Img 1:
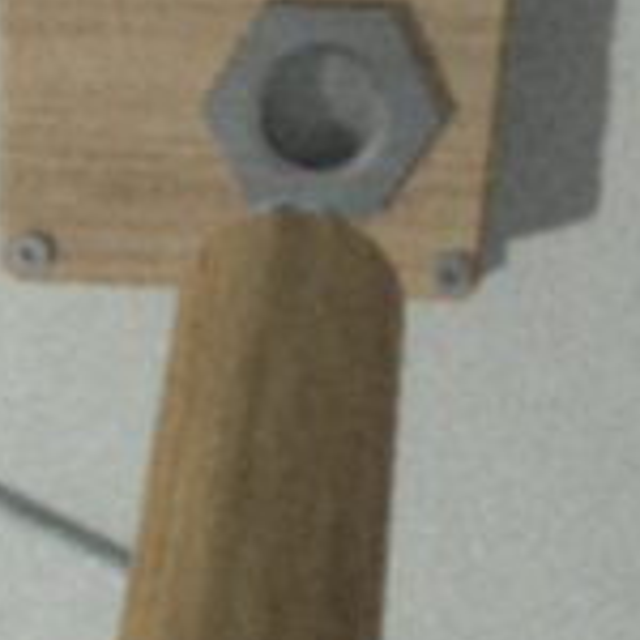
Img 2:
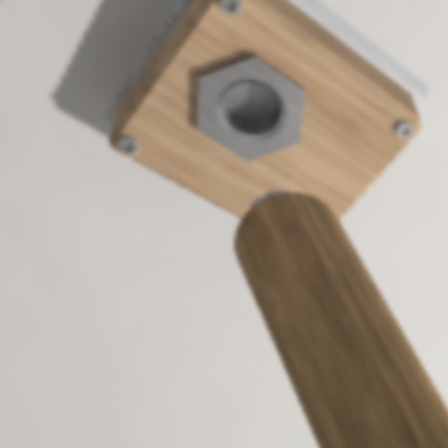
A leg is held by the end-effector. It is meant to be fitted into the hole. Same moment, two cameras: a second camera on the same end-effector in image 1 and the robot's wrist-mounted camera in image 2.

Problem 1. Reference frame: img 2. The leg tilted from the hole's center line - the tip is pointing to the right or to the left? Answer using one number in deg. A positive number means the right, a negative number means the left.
-11
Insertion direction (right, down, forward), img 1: [0.03, -0.43, 0.90]
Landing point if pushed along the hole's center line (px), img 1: [284, 144]
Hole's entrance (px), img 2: [251, 111]
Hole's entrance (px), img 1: [320, 114]
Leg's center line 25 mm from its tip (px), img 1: [282, 376]
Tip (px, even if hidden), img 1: [297, 258]

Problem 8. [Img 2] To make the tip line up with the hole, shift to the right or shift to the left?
Left

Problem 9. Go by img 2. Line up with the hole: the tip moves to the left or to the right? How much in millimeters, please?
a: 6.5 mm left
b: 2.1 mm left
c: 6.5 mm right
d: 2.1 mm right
a
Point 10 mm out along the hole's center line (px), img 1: [323, 129]
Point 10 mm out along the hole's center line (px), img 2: [251, 126]
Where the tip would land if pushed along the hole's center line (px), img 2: [274, 109]
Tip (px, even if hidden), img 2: [278, 219]

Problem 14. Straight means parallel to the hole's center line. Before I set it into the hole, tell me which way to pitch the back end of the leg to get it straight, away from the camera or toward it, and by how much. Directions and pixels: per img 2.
Away from the camera by 8°

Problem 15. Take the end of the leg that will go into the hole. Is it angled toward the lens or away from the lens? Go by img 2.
Away from the lens
